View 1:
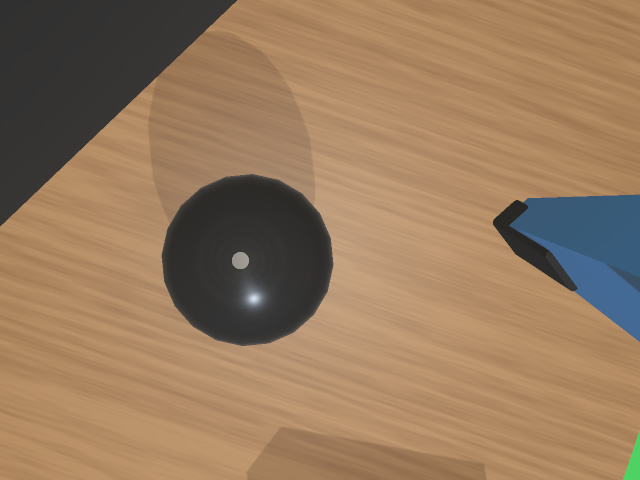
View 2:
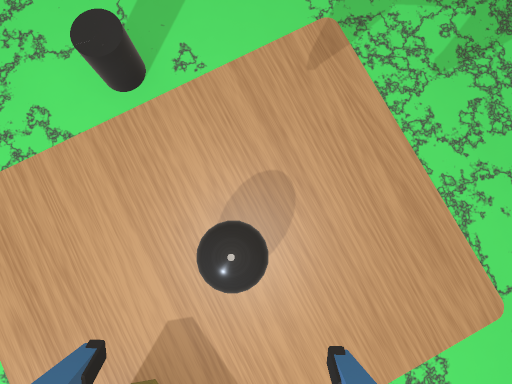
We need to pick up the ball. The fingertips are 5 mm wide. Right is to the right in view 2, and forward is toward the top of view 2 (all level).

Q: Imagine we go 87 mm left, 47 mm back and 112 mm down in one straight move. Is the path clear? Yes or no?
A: Yes
